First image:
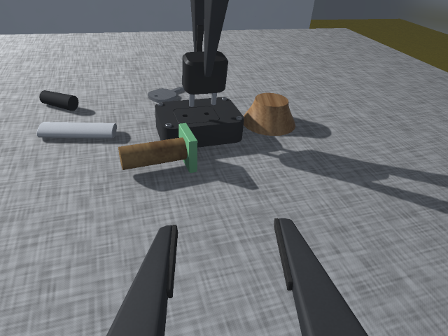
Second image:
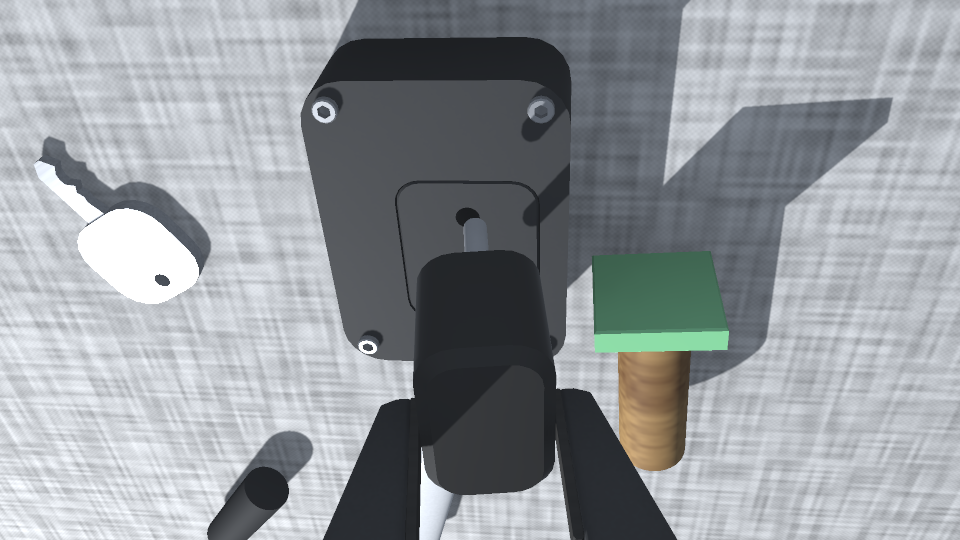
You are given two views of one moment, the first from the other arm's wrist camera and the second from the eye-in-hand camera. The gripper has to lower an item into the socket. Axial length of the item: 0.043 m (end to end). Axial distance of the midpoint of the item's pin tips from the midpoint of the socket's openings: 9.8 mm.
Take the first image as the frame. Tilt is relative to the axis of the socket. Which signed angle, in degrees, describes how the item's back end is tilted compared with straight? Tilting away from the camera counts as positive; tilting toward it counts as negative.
-7°

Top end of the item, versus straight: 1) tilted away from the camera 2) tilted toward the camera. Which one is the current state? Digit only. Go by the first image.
2

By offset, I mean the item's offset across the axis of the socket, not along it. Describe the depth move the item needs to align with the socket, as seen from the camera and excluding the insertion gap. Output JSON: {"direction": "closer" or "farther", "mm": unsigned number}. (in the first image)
{"direction": "farther", "mm": 1.3}

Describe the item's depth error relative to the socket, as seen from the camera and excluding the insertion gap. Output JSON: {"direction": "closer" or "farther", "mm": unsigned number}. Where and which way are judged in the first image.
{"direction": "closer", "mm": 1.3}

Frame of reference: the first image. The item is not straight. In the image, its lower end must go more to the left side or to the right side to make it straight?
right

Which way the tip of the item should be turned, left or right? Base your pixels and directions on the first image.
It should be turned to the right.
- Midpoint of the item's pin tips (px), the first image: [202, 105]
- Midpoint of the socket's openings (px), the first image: [196, 114]
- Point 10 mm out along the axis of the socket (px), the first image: [196, 103]
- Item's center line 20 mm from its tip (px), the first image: [203, 83]
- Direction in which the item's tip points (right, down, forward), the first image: [-0.10, 0.73, 0.68]
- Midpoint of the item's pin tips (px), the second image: [477, 265]
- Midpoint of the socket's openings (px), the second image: [470, 255]
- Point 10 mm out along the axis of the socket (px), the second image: [465, 285]
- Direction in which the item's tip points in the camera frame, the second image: [-0.04, -0.61, 0.79]
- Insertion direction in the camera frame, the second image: [0.09, -0.62, 0.78]
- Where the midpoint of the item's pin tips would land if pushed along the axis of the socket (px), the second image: [481, 236]
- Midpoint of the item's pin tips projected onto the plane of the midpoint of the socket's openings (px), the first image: [202, 115]

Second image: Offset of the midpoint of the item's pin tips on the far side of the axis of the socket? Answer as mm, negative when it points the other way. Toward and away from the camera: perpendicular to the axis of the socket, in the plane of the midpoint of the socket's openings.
-5.2

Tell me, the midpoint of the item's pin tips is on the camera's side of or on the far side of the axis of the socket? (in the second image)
Camera's side
